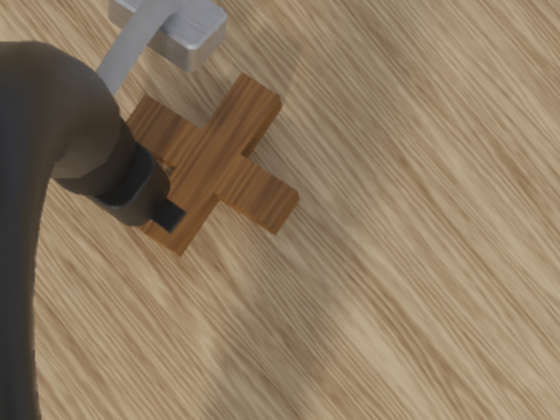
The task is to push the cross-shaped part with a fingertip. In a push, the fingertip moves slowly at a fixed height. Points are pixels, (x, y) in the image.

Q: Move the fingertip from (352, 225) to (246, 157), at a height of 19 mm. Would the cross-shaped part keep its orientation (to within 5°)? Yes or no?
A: No

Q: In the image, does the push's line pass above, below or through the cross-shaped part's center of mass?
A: Above it
